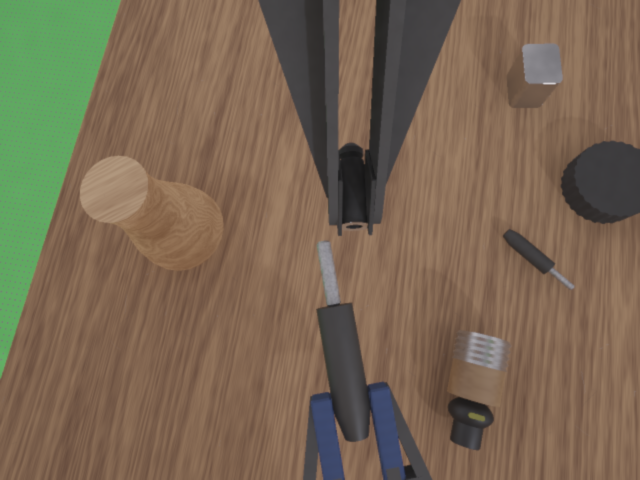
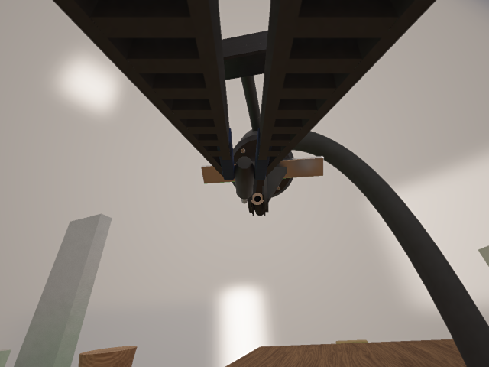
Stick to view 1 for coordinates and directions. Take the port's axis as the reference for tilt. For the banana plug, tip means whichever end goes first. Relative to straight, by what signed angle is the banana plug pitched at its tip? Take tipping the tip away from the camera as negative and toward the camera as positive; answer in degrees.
+7.2°
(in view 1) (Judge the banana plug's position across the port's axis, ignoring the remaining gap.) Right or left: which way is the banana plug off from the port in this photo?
It's off to the left.
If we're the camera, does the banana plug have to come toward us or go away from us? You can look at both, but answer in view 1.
toward us
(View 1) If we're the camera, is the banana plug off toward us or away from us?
away from us
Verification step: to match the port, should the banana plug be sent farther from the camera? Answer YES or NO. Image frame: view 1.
NO
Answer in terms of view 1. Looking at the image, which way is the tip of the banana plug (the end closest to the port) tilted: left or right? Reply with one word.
left
